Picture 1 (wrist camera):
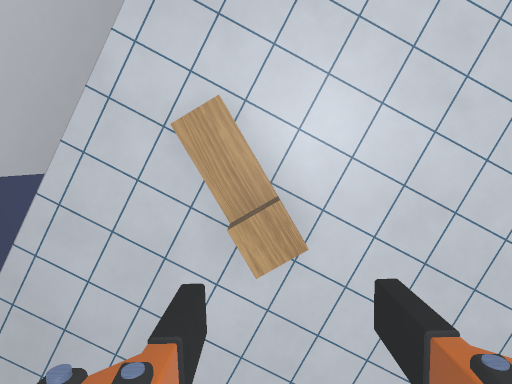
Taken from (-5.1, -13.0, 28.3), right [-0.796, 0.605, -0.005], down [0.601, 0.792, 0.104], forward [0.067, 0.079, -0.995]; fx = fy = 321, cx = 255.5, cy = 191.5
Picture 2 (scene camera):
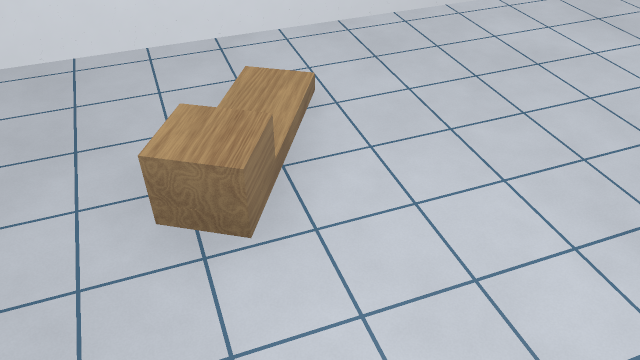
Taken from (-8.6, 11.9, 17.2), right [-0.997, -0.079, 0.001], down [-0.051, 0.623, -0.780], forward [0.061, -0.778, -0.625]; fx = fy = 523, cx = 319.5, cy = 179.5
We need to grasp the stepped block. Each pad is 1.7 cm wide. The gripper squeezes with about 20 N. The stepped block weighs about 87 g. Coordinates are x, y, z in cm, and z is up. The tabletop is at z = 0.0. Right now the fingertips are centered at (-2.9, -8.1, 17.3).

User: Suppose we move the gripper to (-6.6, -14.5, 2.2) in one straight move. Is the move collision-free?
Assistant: Yes
